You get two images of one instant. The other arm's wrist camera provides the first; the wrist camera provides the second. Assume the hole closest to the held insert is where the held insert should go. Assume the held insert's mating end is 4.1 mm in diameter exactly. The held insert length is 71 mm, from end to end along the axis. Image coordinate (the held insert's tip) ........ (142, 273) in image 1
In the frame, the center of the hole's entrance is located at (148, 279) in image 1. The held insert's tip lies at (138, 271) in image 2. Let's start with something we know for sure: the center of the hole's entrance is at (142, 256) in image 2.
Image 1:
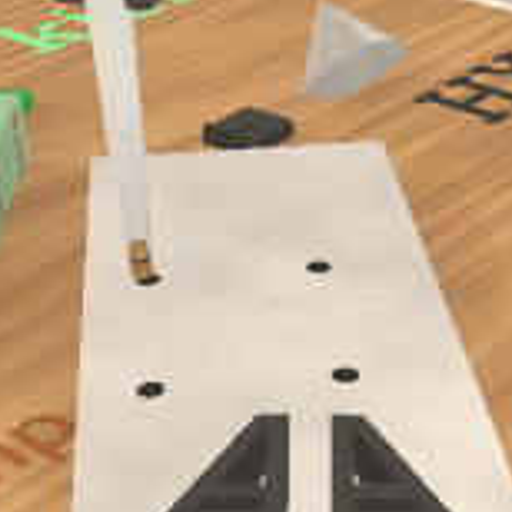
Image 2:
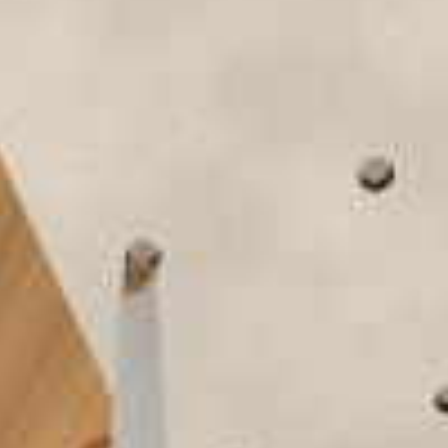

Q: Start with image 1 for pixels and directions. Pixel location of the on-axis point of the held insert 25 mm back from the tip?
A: (127, 153)
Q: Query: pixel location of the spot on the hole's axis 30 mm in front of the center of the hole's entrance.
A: (133, 130)
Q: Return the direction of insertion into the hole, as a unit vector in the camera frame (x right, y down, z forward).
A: [0.02, 0.82, 0.57]
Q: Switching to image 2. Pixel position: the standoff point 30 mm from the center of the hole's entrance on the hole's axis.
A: (142, 370)
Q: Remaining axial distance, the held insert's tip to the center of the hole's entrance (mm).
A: 2.0 mm
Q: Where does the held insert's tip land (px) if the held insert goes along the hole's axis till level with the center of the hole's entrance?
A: (138, 265)
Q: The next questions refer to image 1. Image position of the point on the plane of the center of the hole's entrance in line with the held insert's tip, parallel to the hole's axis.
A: (142, 282)
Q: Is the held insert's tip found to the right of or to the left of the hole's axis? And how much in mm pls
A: 1.0 mm left
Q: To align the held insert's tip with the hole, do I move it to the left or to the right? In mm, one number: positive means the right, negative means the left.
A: +1.0
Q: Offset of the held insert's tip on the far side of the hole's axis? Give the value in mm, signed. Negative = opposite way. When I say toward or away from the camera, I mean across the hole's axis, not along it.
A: -0.9
